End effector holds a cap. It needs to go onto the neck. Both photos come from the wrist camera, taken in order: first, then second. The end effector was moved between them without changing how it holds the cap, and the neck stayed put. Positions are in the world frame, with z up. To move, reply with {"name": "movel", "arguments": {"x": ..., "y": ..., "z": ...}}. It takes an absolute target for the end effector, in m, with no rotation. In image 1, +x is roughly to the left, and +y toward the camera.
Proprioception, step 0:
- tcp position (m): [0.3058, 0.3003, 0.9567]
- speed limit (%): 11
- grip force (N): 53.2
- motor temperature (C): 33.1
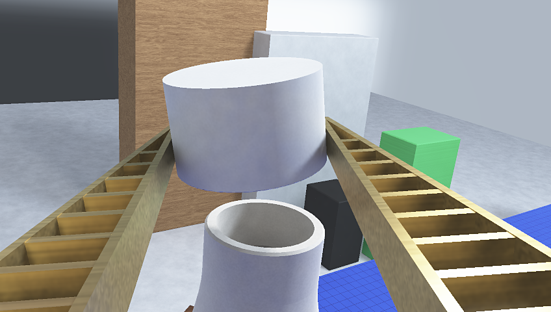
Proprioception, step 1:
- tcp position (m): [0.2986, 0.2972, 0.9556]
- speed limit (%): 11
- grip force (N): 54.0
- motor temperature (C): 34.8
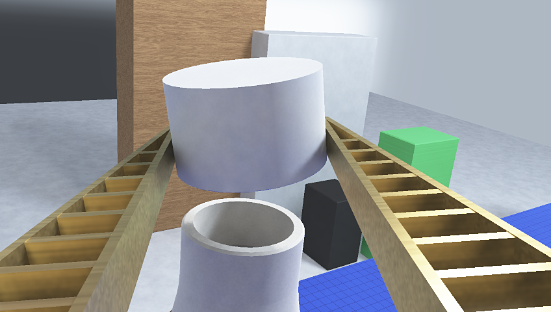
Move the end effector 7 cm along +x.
{"name": "movel", "arguments": {"x": 0.3686, "y": 0.2972, "z": 0.9556}}
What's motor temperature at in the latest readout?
34.8 C
